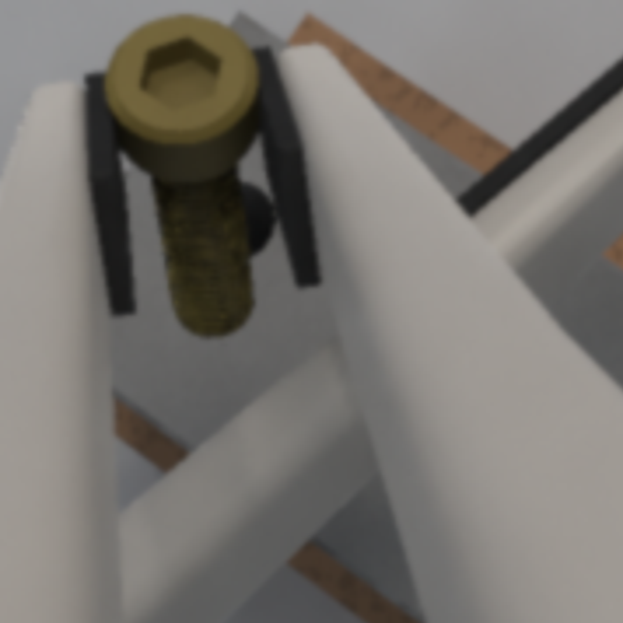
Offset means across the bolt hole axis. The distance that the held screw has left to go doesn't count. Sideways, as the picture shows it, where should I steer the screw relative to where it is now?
Further left
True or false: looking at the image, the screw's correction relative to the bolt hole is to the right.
False
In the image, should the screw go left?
Yes
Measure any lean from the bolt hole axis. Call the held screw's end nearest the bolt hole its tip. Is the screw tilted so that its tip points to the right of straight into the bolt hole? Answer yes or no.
no
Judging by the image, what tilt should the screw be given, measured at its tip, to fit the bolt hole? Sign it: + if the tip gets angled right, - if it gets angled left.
11°
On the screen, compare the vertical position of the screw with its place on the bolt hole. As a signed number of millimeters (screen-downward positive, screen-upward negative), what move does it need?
-8.8 mm
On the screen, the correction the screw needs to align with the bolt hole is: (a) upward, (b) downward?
(a) upward
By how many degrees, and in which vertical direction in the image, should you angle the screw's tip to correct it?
19° up
